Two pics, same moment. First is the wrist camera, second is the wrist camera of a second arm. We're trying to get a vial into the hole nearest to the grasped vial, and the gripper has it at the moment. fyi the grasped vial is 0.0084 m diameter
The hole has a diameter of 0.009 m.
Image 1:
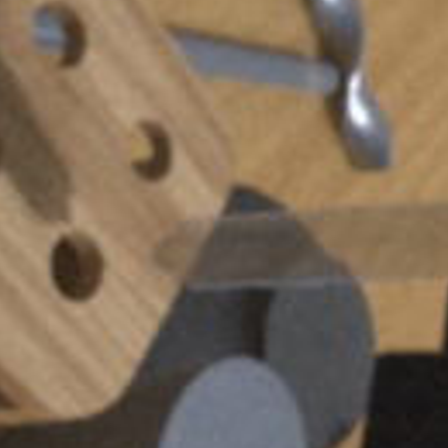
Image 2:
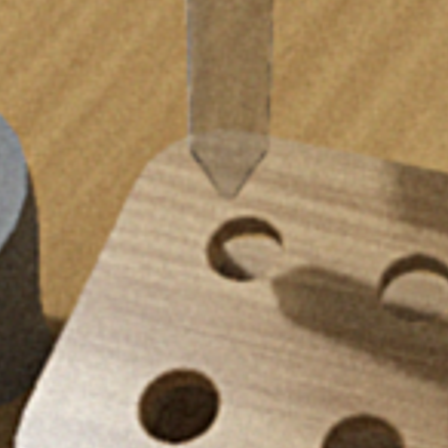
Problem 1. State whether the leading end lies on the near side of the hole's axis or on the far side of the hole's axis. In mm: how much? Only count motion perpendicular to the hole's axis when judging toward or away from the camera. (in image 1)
0 mm
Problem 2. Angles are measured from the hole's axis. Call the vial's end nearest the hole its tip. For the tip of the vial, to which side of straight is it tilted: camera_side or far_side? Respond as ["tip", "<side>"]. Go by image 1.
["tip", "far_side"]
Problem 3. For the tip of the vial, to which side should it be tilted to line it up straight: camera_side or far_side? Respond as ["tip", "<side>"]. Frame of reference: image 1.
["tip", "camera_side"]
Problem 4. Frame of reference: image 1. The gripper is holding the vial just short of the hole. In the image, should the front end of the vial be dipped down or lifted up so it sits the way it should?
down
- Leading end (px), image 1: (156, 255)
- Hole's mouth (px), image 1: (78, 265)
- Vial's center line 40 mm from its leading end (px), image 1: (402, 241)
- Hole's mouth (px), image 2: (244, 248)
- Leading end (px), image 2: (228, 192)
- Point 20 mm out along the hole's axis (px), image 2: (216, 145)
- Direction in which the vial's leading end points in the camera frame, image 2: [-0.08, 0.64, 0.76]
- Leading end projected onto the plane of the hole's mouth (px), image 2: (244, 249)
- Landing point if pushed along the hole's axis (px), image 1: (79, 264)
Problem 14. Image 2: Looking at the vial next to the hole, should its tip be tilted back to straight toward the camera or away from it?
Its tip should be tilted back away from the camera.
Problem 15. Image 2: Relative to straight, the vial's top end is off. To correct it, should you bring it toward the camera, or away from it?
toward
